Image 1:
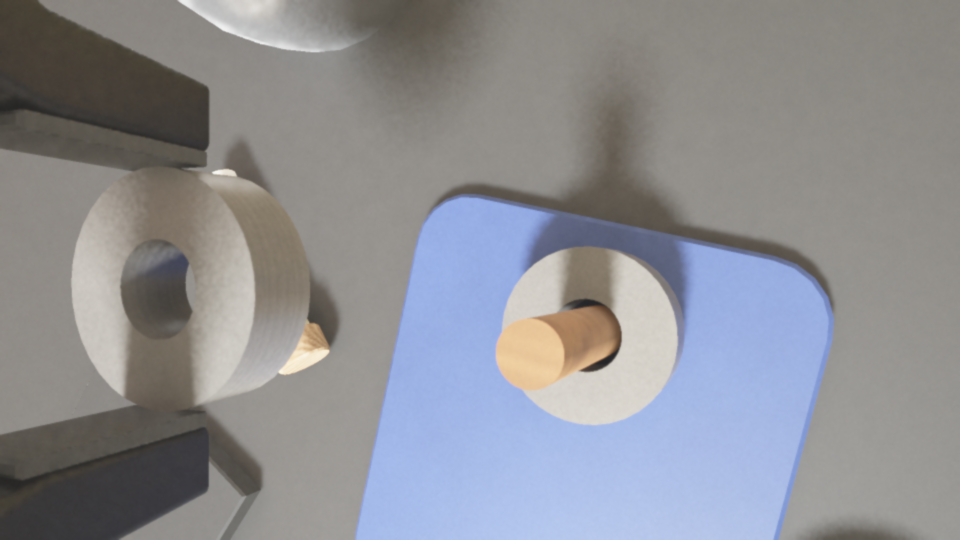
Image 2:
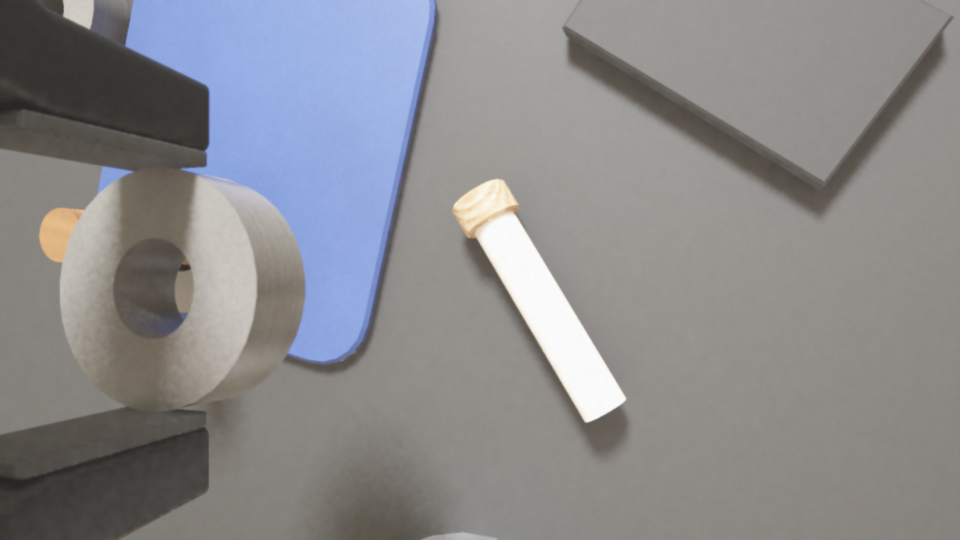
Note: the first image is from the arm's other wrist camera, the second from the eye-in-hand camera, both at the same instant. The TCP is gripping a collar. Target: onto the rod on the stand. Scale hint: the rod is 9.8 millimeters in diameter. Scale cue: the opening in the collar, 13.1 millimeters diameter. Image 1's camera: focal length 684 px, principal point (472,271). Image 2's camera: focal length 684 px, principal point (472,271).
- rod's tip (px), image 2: (60,234)
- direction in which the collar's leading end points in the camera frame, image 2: [0.31, 0.04, 0.95]

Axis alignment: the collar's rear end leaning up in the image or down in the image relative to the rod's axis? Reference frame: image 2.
up
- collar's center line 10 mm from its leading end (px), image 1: (164,289)
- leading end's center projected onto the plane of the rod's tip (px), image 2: (262,287)
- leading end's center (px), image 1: (220,285)
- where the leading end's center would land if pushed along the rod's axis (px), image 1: (276,284)
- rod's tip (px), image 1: (529,354)

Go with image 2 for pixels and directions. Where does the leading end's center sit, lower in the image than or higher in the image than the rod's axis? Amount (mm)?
8 mm lower

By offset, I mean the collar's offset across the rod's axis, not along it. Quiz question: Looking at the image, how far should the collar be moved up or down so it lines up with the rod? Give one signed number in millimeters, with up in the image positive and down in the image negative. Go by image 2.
+8 mm
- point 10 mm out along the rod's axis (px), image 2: (7,231)
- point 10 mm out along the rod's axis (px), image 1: (503,363)
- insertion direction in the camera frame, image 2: [0.30, 0.00, 0.95]

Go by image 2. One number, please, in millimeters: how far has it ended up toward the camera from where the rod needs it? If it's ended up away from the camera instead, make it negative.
+43 mm

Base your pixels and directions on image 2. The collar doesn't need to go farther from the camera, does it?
Yes, it does.
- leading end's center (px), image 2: (211,289)

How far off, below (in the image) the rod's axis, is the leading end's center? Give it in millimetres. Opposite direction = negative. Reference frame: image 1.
-15

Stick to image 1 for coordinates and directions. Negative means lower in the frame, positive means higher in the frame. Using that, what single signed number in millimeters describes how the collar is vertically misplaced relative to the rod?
+15 mm

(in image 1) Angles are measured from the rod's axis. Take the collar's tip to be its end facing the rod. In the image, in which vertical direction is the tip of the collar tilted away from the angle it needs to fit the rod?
Up
